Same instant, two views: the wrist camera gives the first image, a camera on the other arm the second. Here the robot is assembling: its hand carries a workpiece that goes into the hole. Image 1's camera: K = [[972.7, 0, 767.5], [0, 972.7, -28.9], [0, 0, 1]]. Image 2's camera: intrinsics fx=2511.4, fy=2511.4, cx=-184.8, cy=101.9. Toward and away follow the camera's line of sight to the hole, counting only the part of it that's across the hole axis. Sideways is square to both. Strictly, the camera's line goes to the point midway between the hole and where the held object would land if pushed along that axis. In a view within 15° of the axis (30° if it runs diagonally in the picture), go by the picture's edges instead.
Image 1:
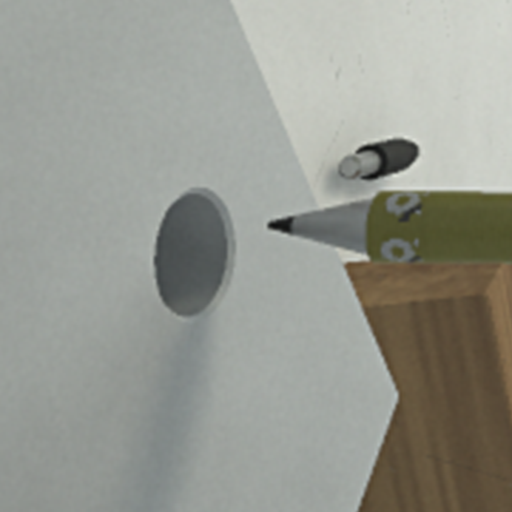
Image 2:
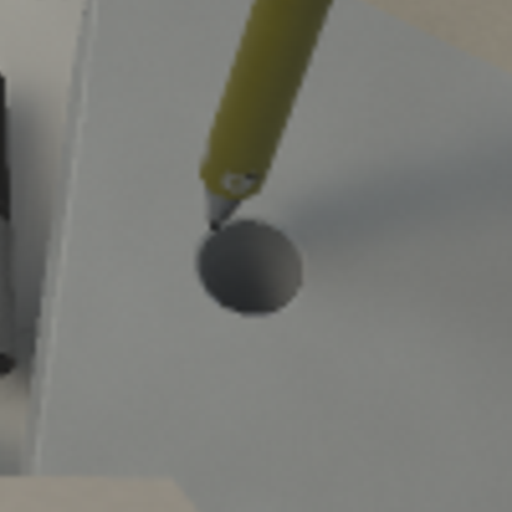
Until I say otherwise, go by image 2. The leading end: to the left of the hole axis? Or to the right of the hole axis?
left

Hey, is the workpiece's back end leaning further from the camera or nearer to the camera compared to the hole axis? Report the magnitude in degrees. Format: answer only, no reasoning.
8° further

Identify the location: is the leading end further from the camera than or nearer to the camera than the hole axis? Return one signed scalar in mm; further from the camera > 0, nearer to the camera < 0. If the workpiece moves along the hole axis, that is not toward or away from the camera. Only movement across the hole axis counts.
0.5

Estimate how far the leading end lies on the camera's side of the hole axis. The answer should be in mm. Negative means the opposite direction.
-0.5

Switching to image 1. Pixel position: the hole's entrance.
(197, 253)

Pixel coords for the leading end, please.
(269, 224)

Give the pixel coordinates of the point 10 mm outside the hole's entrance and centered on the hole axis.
(290, 243)

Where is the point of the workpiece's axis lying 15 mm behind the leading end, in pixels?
(404, 226)

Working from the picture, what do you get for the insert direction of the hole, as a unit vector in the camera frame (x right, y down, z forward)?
[-0.99, 0.12, 0.03]

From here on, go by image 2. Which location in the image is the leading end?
(212, 228)

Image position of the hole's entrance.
(251, 265)

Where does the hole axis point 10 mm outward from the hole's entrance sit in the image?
(265, 230)

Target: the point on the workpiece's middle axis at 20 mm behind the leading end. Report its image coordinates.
(245, 134)

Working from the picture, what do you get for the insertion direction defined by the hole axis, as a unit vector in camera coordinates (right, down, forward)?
[-0.01, 0.48, 0.88]

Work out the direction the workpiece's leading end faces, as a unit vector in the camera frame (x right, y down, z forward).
[-0.06, 0.58, 0.81]

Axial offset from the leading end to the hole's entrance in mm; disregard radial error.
4.6 mm

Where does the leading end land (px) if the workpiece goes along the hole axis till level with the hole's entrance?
(206, 245)

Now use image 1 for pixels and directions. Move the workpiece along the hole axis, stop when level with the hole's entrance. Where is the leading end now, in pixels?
(228, 229)
